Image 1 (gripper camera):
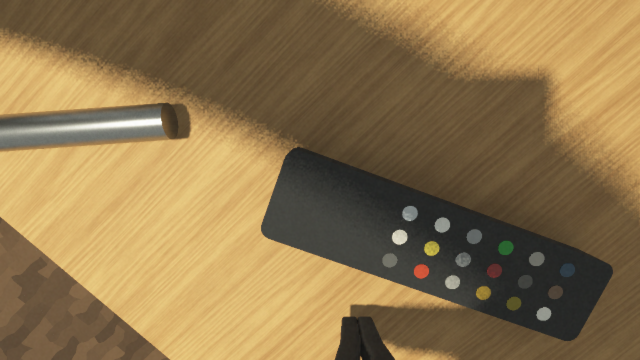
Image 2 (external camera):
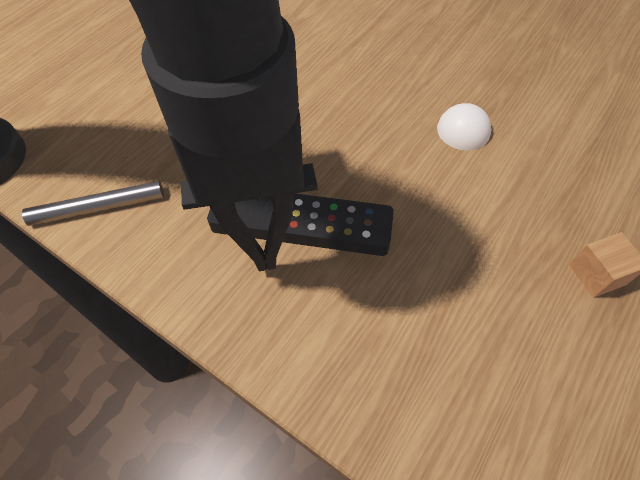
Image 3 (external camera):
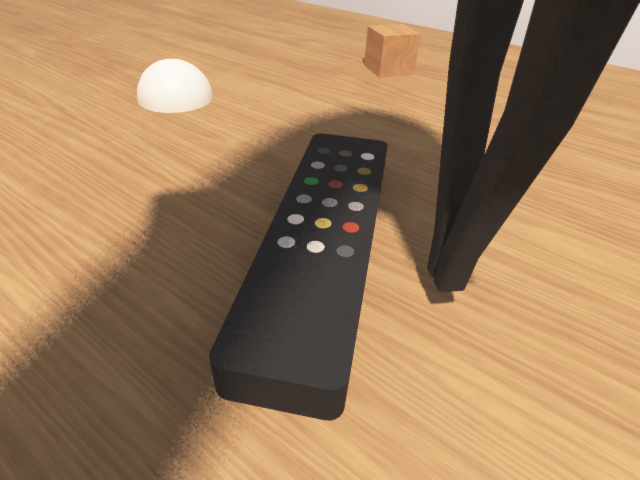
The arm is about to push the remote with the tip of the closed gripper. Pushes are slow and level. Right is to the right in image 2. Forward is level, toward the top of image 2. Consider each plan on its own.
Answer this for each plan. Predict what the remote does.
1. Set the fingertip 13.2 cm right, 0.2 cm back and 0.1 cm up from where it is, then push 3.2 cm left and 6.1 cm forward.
It slides, and turns counterclockwise by about 15° (seen from above).
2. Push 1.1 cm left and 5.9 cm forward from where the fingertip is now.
It slides, and turns clockwise by about 20° (seen from above).
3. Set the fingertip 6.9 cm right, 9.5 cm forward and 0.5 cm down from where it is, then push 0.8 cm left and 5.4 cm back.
It slides, and turns clockwise by about 20° (seen from above).
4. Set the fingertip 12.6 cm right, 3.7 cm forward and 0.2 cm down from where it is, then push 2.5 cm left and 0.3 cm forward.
It slides along with almost no turn.
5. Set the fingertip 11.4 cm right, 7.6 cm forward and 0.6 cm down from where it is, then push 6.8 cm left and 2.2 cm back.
It slides, and turns clockwise by about 10° (seen from above).
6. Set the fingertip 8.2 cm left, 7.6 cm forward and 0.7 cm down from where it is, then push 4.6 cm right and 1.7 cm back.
It slides along with almost no turn.
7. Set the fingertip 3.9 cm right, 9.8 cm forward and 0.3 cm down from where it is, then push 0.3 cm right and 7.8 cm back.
It slides, and turns clockwise by about 35° (seen from above).
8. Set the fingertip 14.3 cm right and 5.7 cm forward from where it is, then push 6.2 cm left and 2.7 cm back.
It slides, and turns clockwise by about 10° (seen from above).
